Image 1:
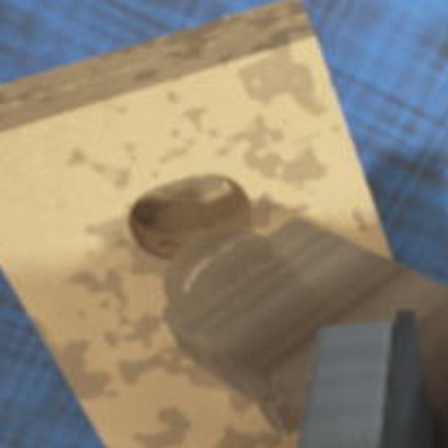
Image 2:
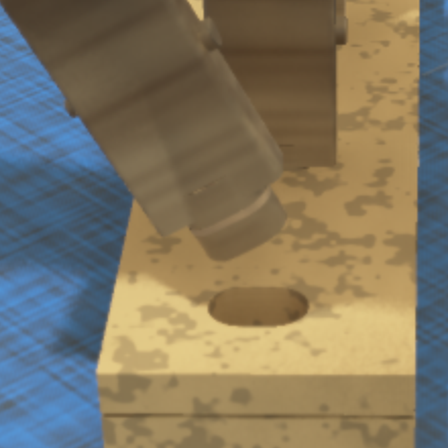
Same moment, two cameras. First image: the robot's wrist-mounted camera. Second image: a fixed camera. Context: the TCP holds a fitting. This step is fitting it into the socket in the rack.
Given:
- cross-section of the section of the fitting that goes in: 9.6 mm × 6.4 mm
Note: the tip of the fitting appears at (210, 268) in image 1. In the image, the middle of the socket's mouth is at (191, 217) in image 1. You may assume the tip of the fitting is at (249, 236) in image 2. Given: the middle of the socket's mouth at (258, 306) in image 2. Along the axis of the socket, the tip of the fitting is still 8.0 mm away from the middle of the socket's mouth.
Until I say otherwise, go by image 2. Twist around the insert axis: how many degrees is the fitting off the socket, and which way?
2.4°, counterclockwise

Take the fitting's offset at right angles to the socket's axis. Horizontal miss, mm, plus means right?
-1 mm

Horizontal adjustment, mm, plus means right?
1 mm

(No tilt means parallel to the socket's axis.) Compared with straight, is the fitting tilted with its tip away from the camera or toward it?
It's tilted with its tip toward the camera.

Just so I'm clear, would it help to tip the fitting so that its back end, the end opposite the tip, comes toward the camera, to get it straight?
Yes
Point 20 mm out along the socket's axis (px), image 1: (208, 334)
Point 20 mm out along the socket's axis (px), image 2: (250, 140)
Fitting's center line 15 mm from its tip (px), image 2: (174, 123)
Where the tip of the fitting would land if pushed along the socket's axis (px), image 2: (252, 300)
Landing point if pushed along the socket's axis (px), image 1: (203, 225)

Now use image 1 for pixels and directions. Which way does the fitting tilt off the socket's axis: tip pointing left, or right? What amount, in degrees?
27.3 degrees left

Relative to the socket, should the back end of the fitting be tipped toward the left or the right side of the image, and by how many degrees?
Toward the left side, 27.3 degrees

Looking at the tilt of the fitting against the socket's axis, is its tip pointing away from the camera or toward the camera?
Away
